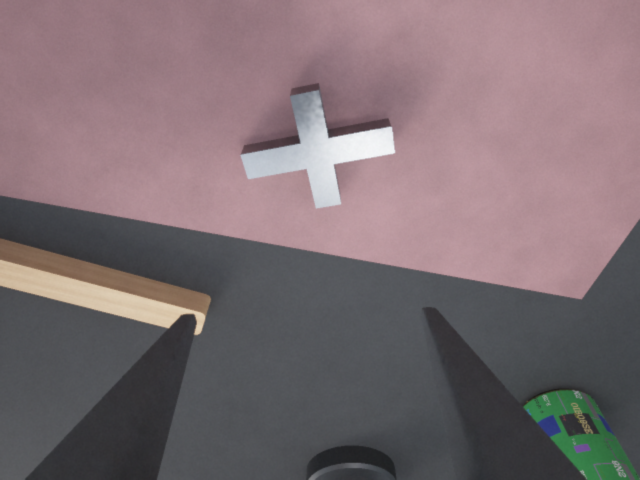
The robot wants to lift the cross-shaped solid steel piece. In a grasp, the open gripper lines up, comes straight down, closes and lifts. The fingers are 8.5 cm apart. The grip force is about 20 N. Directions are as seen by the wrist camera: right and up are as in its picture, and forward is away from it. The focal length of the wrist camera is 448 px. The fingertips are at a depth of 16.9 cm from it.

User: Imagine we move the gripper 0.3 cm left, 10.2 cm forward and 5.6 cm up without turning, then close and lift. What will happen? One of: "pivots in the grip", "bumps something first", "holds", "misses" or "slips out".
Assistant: holds

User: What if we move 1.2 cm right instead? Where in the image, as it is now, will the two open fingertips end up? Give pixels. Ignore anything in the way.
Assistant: [227, 318] and [453, 312]

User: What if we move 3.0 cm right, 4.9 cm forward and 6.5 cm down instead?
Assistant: [285, 434] and [460, 431]

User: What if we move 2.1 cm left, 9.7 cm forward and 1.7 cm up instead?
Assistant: [205, 261] and [348, 257]

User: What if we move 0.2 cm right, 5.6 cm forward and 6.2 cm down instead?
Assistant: [230, 422] and [399, 419]
